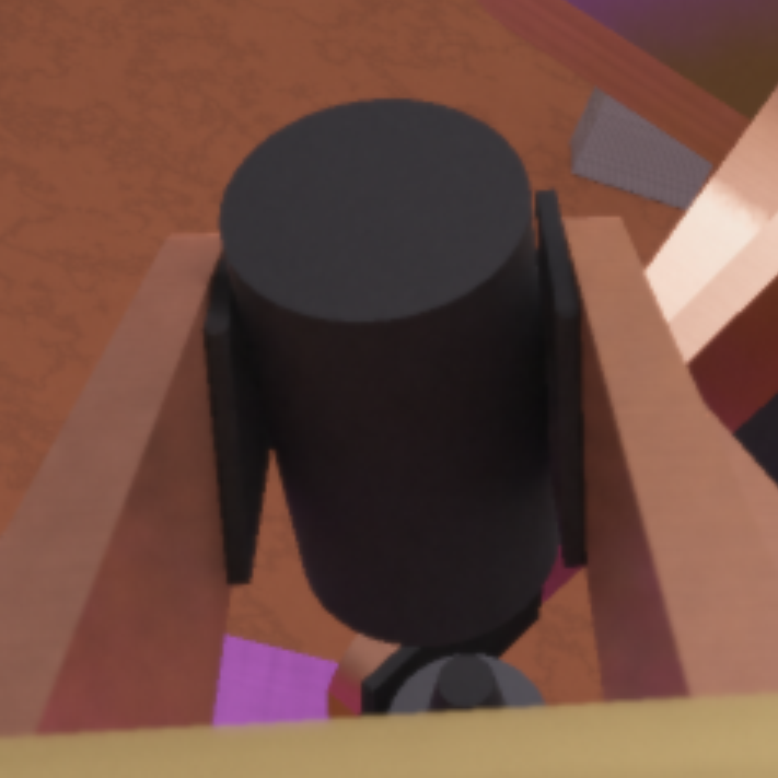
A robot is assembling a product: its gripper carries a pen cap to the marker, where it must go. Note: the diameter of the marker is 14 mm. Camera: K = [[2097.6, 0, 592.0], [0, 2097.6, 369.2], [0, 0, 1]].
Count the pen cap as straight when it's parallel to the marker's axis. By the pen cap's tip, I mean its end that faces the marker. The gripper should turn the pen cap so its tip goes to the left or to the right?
So the tip goes to the left.
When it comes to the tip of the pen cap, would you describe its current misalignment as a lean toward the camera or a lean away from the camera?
Toward
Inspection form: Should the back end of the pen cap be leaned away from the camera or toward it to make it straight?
The back end should be leaned 7° toward the camera.
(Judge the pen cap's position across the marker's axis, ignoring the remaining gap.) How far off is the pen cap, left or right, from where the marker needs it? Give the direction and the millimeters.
1.8 mm left
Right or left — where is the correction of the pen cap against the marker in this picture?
Right
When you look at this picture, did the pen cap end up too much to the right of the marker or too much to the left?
left
